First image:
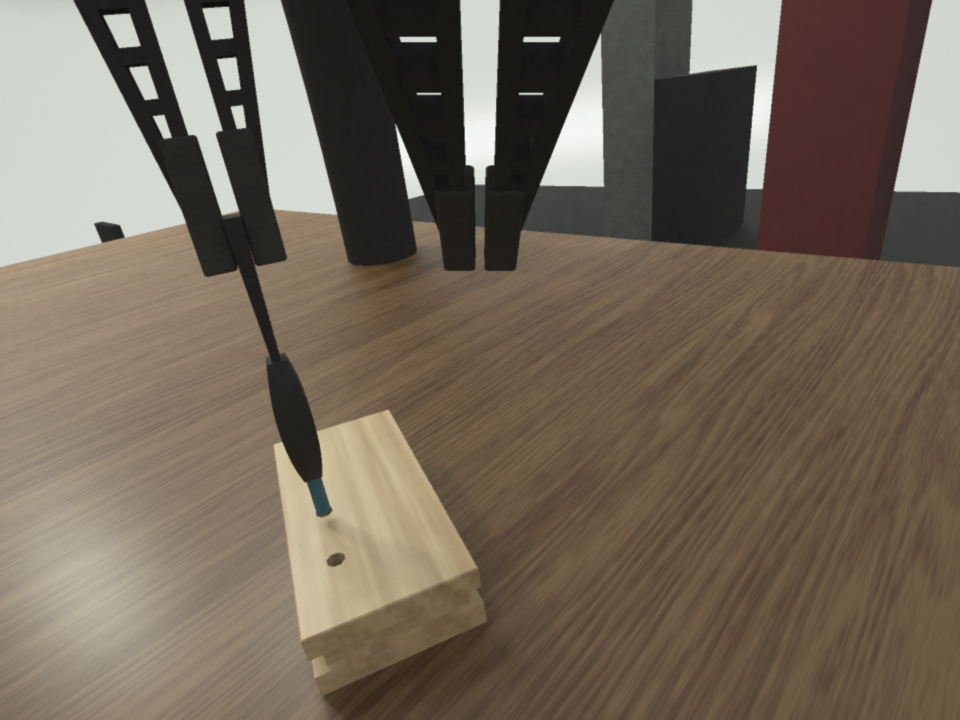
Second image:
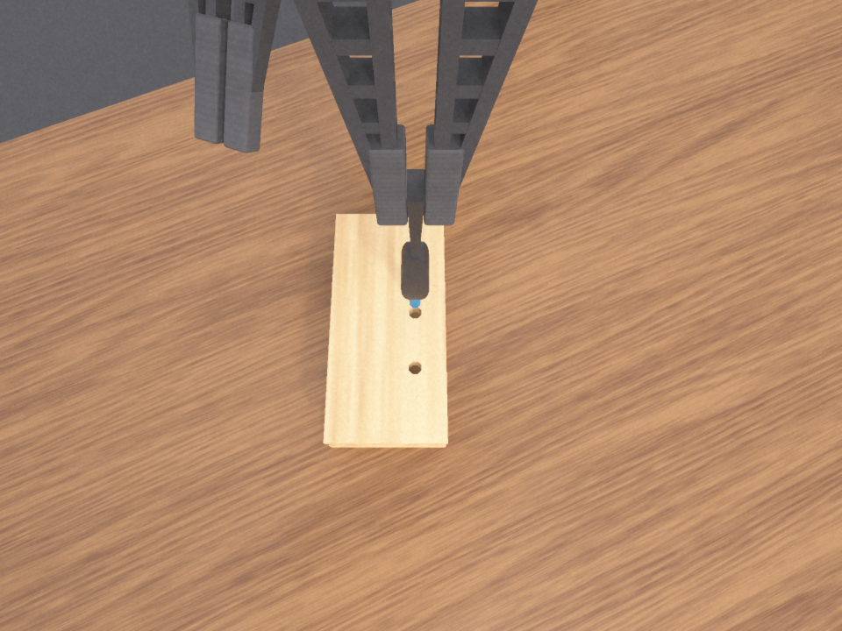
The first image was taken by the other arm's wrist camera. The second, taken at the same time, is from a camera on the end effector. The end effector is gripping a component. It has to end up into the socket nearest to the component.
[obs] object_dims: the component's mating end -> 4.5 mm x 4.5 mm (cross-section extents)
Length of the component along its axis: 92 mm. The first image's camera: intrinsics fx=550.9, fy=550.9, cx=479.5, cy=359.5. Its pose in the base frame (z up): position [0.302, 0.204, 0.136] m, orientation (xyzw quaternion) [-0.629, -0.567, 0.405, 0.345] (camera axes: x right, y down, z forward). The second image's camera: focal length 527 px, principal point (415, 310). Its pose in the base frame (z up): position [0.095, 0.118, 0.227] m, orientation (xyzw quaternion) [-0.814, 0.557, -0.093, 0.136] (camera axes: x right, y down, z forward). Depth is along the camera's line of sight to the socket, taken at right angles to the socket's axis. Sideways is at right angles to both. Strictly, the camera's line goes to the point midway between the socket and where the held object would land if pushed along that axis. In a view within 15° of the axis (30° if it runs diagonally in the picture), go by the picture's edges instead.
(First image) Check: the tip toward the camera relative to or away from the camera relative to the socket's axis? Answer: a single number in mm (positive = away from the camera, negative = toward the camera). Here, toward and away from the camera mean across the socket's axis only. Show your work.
The first image: tip at (323, 510), socket at (324, 511)
The second image: tip at (414, 302), socket at (415, 312)
Let g be the gap along the axis, d the offset away from the first image's camera, and s the offset to the right in the first image
s ≈ 0.0 mm
In the first image it looks 0.3 mm out along the axis: 0.8 g + 0.6 d = 0.3
In the second image it looks 4.0 mm out along the axis: 0.32 g - 0.95 d - 0.03 s = 4.0
Solving: g = 2.8 mm, d = -3.3 mm
Answer: -3.3
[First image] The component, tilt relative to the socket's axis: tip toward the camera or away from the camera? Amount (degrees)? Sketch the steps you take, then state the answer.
If it were straight, the component would be seen about 53° from end-on
It's seen about 55° from end-on
Its back end leans 55 - 53 = 2° away from the camera, so its tip points toward the camera
Answer: Toward, 2°
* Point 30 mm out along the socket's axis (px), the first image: (300, 434)
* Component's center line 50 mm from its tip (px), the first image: (279, 368)
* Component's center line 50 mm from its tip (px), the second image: (415, 254)
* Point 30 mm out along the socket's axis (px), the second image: (415, 285)
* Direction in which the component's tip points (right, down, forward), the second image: [0.00, 0.30, 0.96]
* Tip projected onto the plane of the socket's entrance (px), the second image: (414, 305)
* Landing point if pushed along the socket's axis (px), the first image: (325, 517)
